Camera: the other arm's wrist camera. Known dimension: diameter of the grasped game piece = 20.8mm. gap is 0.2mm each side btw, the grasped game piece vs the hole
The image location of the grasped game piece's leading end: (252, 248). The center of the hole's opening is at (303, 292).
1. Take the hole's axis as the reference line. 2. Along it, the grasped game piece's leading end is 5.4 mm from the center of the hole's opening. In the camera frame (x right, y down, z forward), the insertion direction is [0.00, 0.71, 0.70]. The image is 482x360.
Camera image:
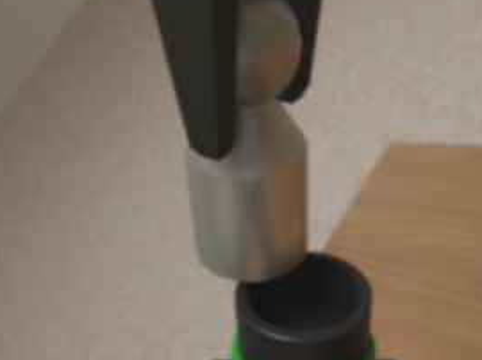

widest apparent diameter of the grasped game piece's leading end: 106 px
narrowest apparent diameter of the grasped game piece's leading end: 64 px
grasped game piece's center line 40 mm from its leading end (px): (239, 36)
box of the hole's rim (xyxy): [246, 257, 360, 330]
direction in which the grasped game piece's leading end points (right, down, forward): [0.00, 0.71, 0.70]
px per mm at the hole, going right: 5.4
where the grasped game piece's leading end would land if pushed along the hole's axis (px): (253, 270)
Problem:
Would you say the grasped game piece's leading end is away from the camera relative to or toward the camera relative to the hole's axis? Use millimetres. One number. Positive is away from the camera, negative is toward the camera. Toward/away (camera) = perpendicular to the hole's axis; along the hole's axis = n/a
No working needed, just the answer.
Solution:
7
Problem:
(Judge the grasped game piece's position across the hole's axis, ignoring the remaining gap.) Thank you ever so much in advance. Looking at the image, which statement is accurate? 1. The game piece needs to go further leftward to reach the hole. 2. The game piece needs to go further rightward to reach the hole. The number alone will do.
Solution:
2
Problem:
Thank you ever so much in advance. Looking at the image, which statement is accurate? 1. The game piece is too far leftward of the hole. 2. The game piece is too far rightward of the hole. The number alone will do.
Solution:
1
